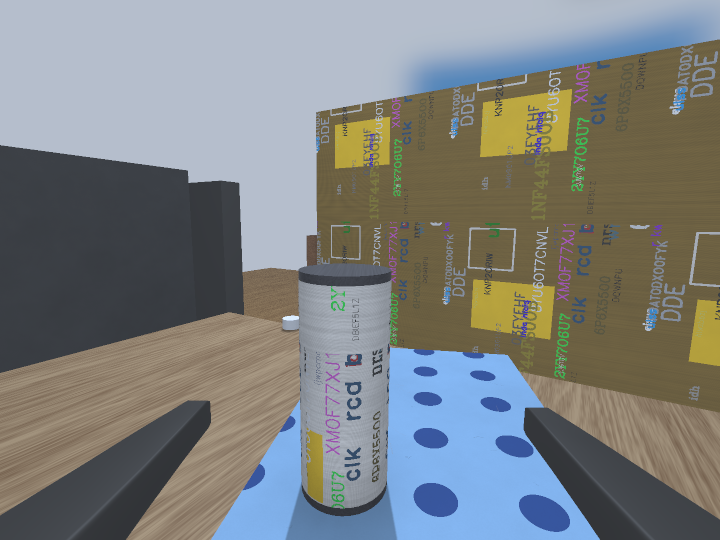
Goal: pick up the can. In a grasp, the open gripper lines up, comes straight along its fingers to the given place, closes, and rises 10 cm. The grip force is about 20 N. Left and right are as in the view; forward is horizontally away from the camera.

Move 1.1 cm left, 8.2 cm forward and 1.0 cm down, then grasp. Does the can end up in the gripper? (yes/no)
yes
